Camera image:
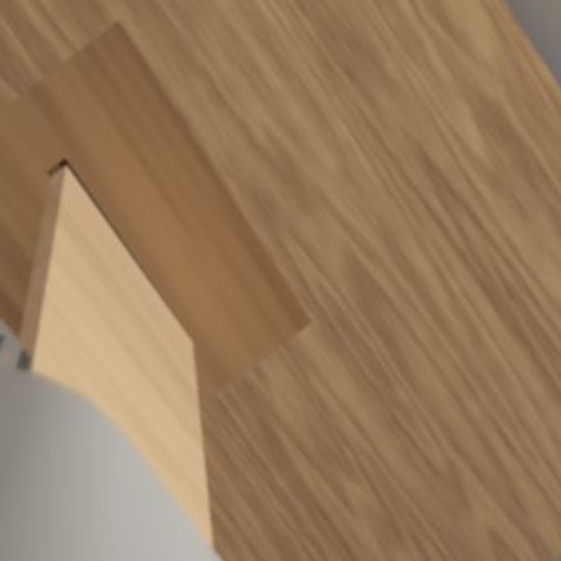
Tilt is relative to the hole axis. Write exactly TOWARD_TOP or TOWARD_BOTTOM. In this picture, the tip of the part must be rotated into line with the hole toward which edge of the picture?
TOWARD_BOTTOM
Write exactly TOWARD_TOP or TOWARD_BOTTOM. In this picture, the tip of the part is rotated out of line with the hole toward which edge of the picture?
TOWARD_TOP
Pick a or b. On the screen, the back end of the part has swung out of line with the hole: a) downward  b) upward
a
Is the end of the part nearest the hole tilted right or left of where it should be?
right
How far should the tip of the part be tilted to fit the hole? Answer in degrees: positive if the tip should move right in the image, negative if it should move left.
-7°
